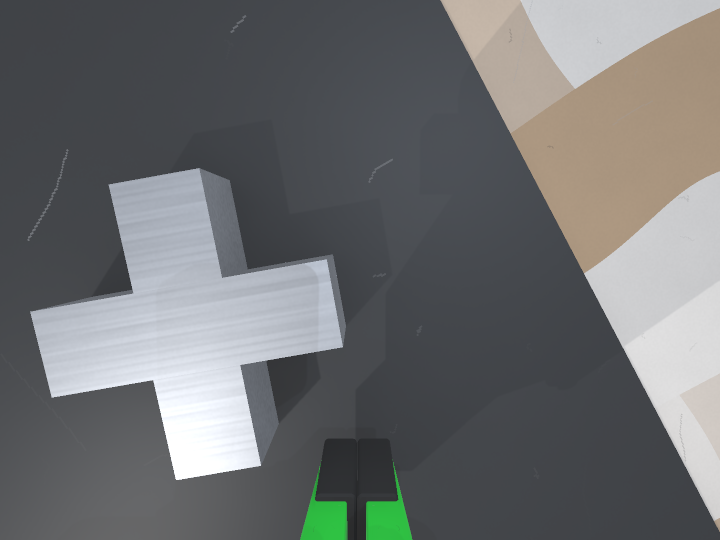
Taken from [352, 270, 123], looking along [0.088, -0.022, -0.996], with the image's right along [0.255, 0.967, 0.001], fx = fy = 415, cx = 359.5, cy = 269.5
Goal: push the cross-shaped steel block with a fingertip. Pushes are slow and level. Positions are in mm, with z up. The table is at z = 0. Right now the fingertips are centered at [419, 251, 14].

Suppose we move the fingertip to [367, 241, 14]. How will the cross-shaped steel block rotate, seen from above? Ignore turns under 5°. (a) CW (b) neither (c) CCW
c

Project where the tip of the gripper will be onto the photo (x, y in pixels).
[268, 315]

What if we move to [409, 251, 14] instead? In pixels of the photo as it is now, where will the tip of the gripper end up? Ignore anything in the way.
[345, 451]

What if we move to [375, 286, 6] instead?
[435, 297]
